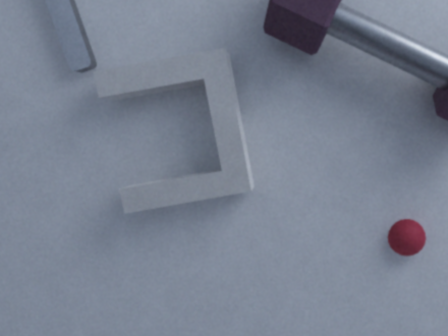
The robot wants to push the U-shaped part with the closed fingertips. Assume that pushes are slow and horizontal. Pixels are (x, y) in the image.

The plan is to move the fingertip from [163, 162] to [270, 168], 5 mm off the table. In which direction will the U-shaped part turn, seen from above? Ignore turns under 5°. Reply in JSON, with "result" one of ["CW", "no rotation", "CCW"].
{"result": "CCW"}

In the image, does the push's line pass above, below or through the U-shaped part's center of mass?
Below it

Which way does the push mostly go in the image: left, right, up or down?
right
